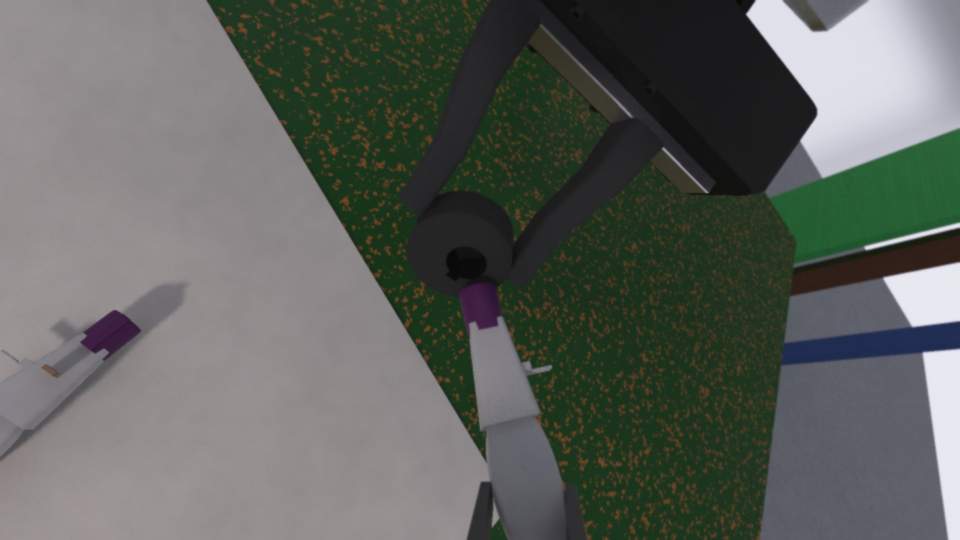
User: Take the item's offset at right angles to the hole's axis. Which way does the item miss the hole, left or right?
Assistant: right
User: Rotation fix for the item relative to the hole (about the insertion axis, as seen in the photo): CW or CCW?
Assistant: CW
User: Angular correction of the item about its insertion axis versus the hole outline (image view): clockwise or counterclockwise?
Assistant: clockwise
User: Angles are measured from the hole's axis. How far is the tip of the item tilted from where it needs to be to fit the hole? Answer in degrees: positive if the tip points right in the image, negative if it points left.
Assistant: -22°
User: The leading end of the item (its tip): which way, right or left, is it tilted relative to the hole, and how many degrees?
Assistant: Left, 22°
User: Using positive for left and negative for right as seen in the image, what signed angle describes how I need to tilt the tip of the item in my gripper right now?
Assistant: -22°
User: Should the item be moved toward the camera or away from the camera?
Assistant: toward the camera
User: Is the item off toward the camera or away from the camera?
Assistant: away from the camera
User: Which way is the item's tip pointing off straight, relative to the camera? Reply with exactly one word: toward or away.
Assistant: toward
